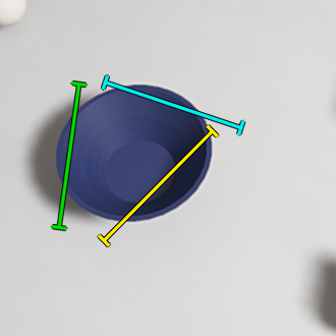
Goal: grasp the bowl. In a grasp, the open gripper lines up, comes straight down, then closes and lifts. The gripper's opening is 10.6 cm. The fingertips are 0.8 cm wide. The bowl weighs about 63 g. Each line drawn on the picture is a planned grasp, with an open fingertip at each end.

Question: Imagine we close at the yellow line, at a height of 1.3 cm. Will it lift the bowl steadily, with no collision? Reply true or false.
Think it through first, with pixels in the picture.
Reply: Open fingertips: (103, 240) and (212, 131)
Way in: clear.
The fingers overlap it by 2.3 cm from their tips.
Width at the pads: 9.3 cm
Once gripped, the pads press on it about 20° from head-on.
Weight: about 63 g
Center of mass: (138, 162), 2.1 cm horizontally from the middle of where it's gripped
The pads can hold that.
Answer: true
